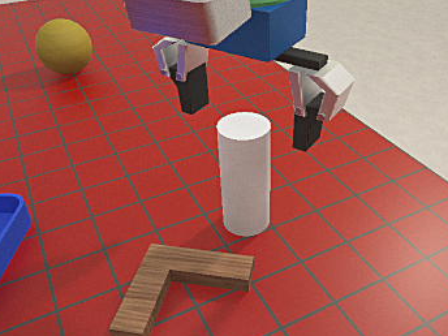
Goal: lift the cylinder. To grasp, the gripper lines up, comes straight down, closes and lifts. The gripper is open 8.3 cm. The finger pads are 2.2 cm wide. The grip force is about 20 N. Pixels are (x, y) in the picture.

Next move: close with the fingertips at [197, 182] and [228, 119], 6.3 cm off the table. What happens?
It slips out as the fingers close.
